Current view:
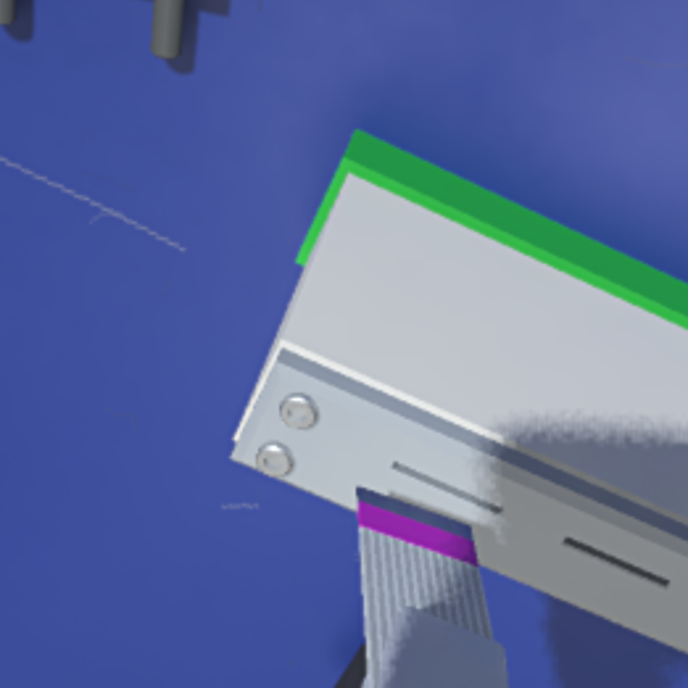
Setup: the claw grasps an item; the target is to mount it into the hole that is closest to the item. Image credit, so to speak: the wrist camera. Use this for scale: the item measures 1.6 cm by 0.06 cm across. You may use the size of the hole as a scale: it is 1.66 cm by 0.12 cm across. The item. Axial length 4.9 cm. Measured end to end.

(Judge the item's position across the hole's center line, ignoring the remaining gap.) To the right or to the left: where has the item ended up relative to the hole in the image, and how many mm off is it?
To the left, 4.0 mm

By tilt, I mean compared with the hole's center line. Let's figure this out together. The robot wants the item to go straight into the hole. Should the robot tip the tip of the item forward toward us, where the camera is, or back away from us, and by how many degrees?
Forward toward us, 9 degrees.

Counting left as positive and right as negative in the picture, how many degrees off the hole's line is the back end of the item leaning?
-10°

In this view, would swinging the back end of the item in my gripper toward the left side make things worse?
No

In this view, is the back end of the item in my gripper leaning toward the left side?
No

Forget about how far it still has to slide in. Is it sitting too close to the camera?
Yes

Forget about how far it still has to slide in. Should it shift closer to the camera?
No

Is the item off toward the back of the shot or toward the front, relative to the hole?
Toward the front
